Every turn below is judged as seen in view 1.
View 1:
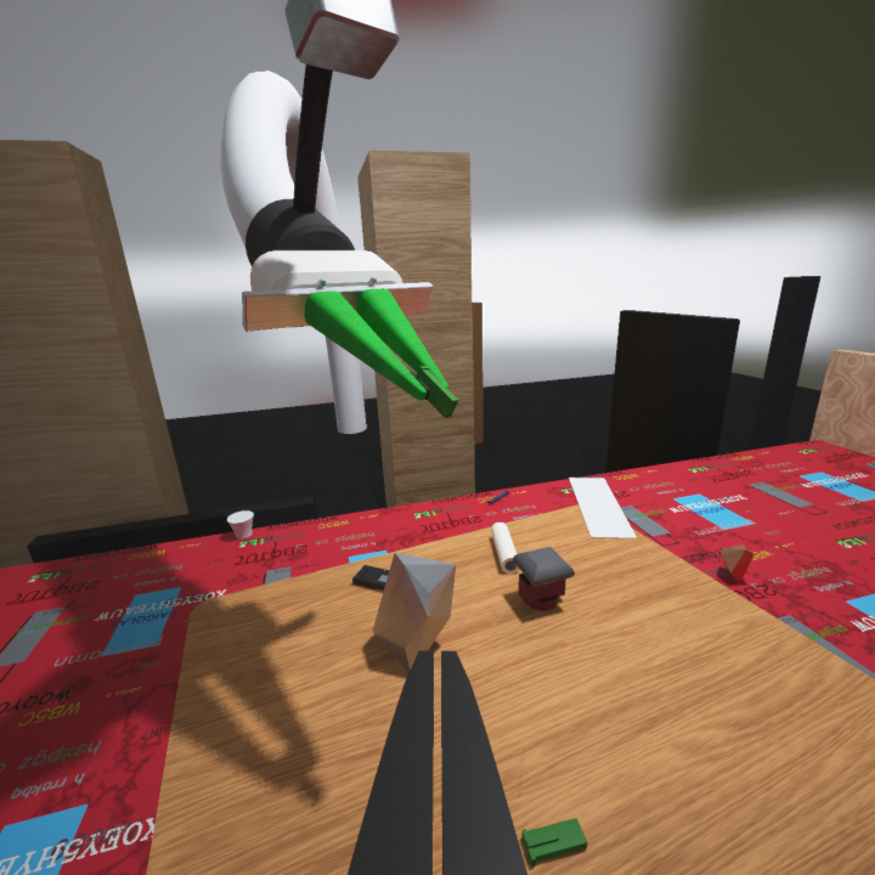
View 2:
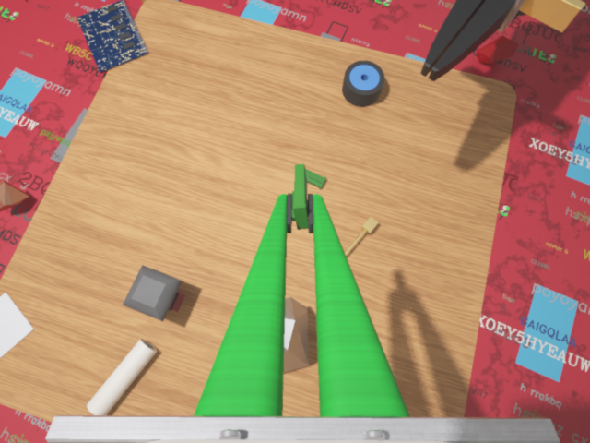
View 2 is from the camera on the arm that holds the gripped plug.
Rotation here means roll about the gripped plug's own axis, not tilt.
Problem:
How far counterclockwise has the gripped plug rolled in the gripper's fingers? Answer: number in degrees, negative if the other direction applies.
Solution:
-7.9
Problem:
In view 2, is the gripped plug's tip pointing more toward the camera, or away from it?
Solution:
away
